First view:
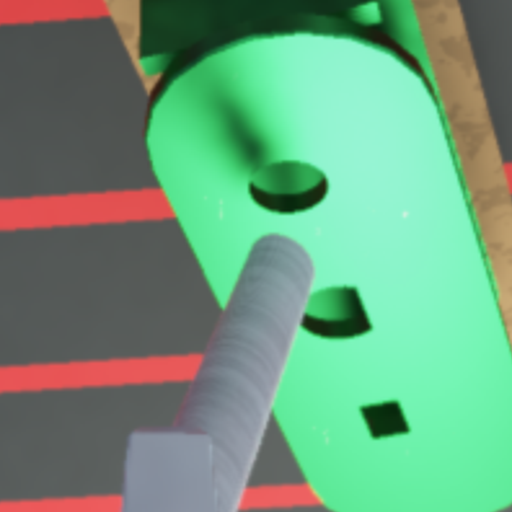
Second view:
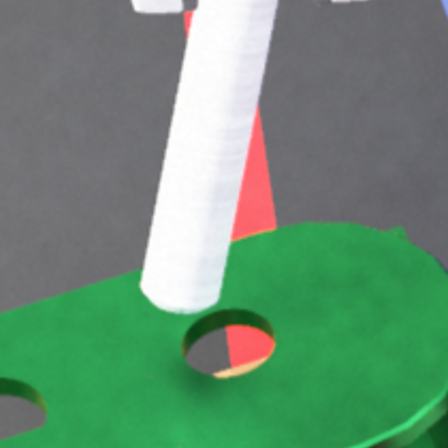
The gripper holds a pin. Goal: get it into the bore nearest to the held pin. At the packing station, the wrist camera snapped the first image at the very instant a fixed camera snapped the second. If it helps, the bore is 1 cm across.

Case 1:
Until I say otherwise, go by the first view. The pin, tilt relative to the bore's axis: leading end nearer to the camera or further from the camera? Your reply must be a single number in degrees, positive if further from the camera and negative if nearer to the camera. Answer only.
20

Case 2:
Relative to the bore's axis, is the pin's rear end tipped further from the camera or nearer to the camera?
nearer

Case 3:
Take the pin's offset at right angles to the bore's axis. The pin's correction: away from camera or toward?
Toward the camera.

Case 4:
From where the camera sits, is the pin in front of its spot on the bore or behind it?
behind

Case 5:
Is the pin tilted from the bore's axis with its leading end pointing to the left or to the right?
right

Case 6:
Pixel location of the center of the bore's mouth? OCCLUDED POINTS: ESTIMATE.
(288, 187)

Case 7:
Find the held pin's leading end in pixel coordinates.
(284, 258)

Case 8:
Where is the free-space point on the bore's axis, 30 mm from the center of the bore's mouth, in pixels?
(318, 459)

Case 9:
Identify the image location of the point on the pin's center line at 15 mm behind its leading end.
(248, 351)

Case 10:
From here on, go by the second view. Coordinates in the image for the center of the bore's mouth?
(228, 342)

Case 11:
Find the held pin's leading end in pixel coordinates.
(178, 301)

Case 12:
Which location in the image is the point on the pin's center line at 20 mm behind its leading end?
(211, 130)

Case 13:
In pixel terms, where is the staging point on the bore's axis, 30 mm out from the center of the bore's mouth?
(195, 140)

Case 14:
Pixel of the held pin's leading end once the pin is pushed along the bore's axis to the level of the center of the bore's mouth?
(184, 339)

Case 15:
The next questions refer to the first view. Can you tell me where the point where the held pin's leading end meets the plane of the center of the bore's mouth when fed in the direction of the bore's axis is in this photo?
(279, 212)

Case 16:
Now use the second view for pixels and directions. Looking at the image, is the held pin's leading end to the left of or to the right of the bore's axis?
left

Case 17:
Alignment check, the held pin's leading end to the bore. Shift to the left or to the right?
right
